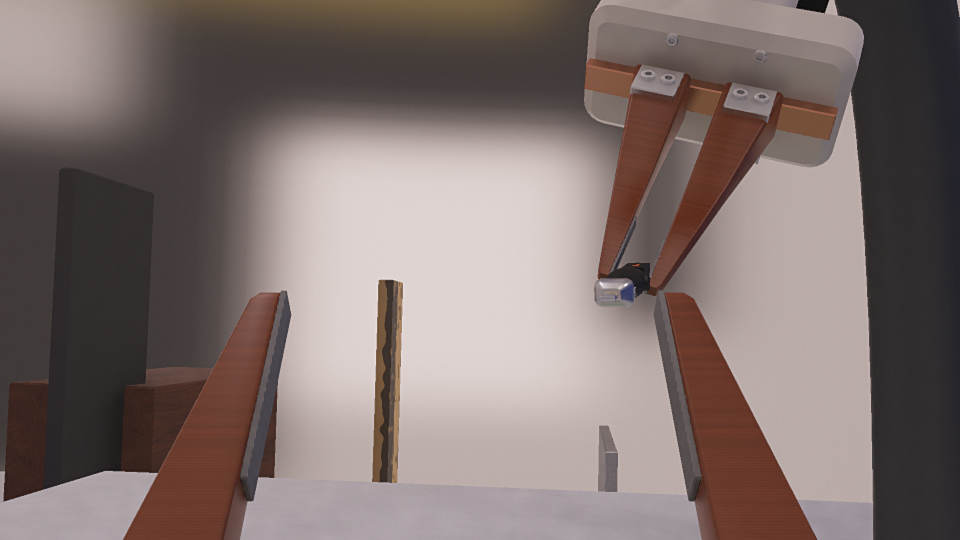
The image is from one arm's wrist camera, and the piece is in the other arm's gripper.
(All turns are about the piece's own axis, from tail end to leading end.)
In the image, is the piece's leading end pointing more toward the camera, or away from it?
toward

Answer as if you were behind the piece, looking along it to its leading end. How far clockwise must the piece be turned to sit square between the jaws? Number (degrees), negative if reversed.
-15
